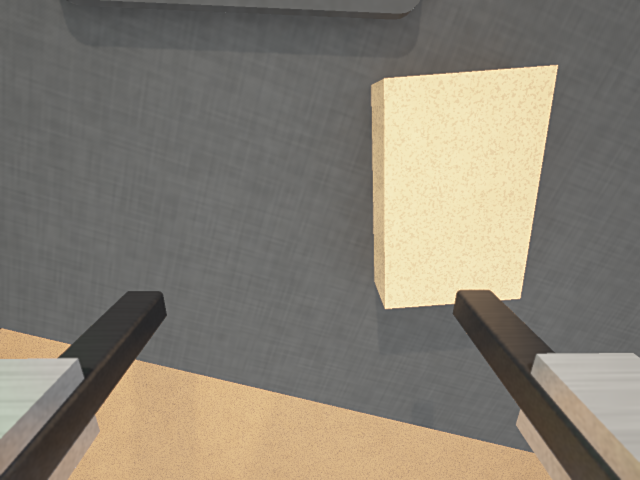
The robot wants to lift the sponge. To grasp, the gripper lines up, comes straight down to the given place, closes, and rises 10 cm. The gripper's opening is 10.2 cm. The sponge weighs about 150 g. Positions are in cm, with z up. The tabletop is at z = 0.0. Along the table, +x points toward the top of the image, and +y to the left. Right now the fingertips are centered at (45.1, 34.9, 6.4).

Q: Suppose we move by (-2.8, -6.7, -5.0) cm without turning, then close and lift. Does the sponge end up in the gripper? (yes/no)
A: no

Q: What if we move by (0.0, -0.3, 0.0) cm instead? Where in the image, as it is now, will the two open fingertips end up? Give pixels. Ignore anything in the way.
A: (174, 304) and (462, 302)

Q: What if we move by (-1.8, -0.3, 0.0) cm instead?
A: (182, 347) and (455, 344)
